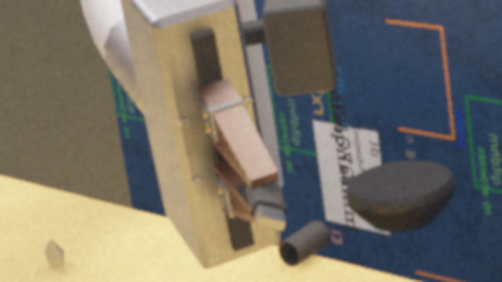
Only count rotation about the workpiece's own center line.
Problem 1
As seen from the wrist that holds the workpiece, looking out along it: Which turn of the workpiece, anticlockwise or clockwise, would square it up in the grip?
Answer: clockwise

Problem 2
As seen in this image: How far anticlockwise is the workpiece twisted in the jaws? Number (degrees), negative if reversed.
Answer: -28

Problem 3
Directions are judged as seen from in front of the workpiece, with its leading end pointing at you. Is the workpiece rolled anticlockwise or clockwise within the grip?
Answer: clockwise
